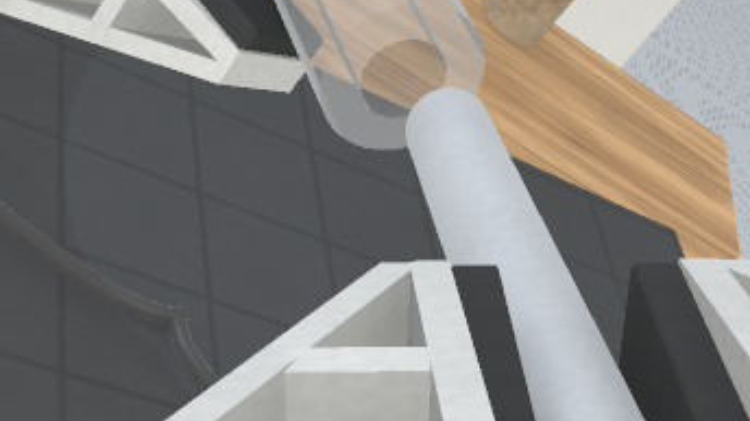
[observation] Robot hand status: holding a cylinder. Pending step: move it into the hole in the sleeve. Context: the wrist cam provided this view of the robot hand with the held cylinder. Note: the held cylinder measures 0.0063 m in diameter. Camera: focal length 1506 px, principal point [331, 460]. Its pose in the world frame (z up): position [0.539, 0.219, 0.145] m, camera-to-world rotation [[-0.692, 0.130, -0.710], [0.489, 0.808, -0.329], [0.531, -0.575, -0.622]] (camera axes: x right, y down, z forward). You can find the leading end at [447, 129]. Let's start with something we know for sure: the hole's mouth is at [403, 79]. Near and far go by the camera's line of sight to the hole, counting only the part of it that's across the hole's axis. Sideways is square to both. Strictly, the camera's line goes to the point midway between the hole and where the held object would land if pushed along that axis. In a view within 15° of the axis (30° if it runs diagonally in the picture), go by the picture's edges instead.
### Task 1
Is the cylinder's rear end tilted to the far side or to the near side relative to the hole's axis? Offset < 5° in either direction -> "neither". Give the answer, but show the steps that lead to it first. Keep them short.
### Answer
If it were straight, the cylinder would be seen about 42° from end-on
It's seen about 20° from end-on
Its rear end leans 42 - 20 = 22° to the near side, so its leading end points to the far side
So: near side
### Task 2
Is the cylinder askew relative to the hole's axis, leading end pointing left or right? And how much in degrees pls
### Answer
2° right
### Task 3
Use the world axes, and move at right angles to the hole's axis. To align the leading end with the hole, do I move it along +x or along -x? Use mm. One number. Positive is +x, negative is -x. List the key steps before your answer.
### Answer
Move right ≈ -1.2 mm, along [-0.55, 0.12, 0.83]
Move to the far side ≈ -0.7 mm, along [-0.75, 0.35, -0.55]
x: -1.2 × -0.55 + -0.7 × -0.75 = 1.2 mm
So: 1.2
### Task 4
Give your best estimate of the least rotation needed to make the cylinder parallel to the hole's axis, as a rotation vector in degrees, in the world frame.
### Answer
[-11, 2, 19]
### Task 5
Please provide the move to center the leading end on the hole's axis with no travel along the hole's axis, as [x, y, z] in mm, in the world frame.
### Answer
[1.2, -0.4, -0.6]
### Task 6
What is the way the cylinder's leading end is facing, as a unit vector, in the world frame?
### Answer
[-0.63, -0.73, -0.28]
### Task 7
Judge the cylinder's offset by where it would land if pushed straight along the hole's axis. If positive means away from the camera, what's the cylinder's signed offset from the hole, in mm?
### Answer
+0.7 mm
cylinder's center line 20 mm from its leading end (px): [490, 230]
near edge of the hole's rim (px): [386, 46]
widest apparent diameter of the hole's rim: 93 px
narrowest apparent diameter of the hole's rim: 71 px
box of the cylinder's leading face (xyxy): [405, 87, 489, 170]
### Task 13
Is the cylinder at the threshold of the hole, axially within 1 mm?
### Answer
no
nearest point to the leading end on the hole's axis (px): [429, 131]
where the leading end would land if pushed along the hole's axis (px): [420, 77]
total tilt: 22°
